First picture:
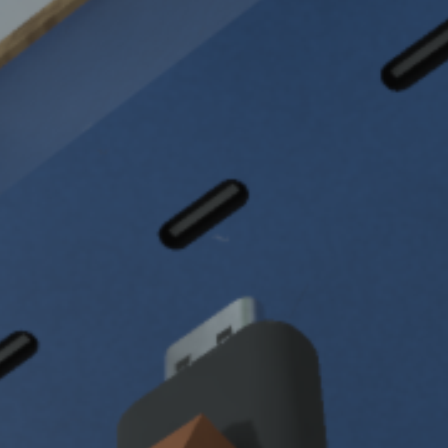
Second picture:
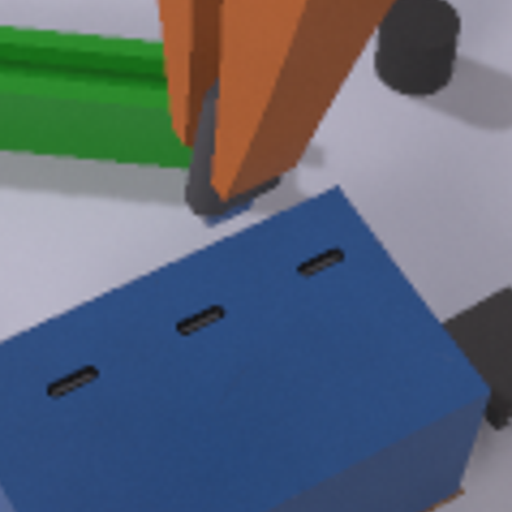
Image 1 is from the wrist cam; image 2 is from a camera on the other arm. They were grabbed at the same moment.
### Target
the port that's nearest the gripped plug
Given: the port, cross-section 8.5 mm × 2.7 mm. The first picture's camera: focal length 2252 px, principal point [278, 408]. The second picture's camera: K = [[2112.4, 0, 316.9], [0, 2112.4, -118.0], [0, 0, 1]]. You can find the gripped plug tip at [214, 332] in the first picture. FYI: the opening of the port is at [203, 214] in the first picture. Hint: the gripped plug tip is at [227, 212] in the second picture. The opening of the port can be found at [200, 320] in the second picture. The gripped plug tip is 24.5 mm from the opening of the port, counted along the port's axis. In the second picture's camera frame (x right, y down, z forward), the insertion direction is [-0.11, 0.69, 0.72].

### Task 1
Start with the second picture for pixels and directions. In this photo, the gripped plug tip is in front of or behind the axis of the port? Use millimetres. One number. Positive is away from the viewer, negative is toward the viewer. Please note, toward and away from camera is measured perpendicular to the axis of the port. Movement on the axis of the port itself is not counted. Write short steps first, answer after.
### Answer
The second picture: tip at [227, 212], port at [200, 320]
The first picture: tip at [214, 332], port at [203, 214]
Let g be the gap along the axis, d the offset away from the second picture's camera, and s the offset to the right in the second picture
s ≈ 1.9 mm
In the second picture it looks 15.9 mm out along the axis: 0.53 g + 0.85 d = 15.9
In the first picture it looks 8.1 mm out along the axis: 0.46 g - 0.88 d - 0.11 s = 8.1
Solving: g = 24.6 mm, d = 3.4 mm
Final answer: +3.4

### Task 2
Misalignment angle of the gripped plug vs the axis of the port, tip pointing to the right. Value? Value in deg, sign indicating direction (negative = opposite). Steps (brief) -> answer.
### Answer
Tip at [227, 212]
10 mm back along its center line: [235, 177]
If it were straight, that would be at [232, 172]
The difference has a component of 3.5 px to the right
At about 6.94 px/mm, that's 3.5 / 6.94 = 0.5 mm
Its rear end leans asin(0.5 / 10) = 3° that way, so its tip points to the left
Final answer: -3

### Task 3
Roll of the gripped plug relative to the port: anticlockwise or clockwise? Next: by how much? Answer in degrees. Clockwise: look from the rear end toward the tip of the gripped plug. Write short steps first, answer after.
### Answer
Across its tip, its midline runs from [203, 223] to [250, 201]
Matched to the port, that would run from [203, 223] to [250, 201]
So it's rolled about 0°
Final answer: 0 deg
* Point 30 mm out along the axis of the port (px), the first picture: [186, 416]
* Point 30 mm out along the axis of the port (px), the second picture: [215, 207]
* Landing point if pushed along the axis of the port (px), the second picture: [214, 303]
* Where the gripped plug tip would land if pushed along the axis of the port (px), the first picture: [225, 176]
